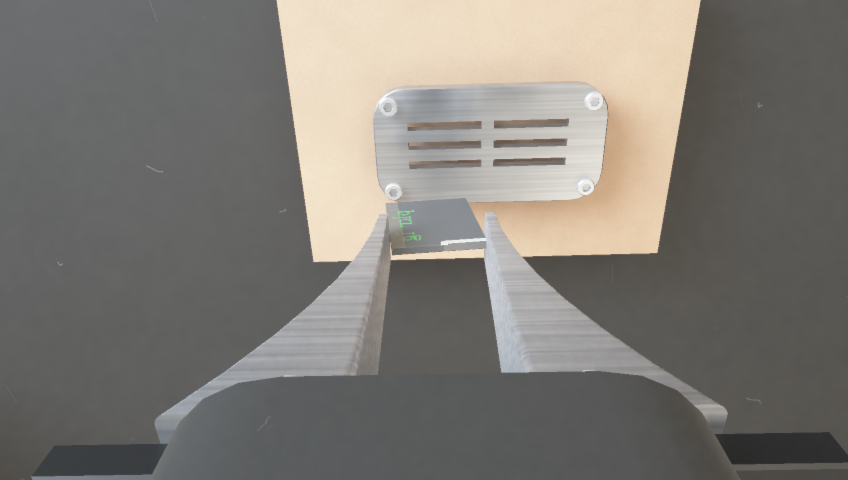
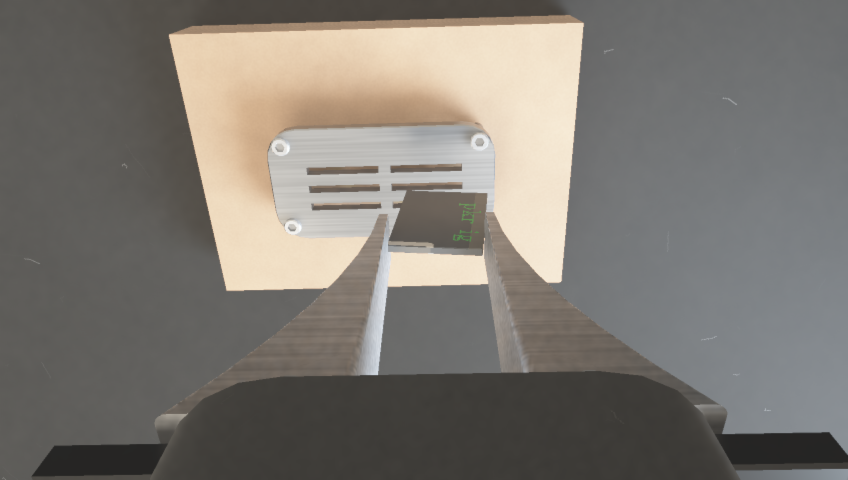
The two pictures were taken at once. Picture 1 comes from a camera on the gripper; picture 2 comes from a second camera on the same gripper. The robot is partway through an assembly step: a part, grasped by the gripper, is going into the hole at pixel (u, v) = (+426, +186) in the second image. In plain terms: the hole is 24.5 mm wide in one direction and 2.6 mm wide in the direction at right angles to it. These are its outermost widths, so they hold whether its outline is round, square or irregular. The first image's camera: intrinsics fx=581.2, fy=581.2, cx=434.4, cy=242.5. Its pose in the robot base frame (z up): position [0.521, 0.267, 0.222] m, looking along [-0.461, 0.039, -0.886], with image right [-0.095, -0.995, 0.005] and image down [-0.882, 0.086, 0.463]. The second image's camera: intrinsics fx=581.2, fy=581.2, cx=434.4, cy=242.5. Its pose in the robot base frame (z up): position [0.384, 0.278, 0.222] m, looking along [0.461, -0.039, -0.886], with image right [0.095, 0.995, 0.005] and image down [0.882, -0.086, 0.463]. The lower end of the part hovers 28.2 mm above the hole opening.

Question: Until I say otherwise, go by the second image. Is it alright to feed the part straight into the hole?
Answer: No. Swing the part's back end 6.9° to the right and 3.0° nearer to the camera, pivoting on its leading end. Shift the part 6.4 mm to the left and 8.6 mm further from the camera. Then push it straight in.
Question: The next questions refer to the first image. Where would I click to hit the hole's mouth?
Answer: (444, 145)
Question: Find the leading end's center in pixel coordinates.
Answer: (425, 203)
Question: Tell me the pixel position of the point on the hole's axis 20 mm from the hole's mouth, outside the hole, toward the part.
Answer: (446, 166)
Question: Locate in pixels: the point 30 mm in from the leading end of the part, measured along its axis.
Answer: (439, 245)
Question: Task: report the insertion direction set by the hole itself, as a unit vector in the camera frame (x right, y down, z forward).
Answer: [-0.01, -0.46, 0.89]
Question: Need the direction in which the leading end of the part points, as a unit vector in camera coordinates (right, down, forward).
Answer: [-0.12, -0.41, 0.90]
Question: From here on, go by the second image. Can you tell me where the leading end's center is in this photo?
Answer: (446, 194)
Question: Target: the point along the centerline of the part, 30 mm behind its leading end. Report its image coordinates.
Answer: (435, 246)
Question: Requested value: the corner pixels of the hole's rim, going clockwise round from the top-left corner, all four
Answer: (391, 183), (462, 181), (462, 188), (391, 190)
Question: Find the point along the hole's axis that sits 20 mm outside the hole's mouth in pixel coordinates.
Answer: (426, 210)
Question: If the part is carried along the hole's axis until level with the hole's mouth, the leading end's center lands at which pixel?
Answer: (444, 162)
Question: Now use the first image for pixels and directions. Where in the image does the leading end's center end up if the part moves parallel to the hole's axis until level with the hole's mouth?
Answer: (426, 170)
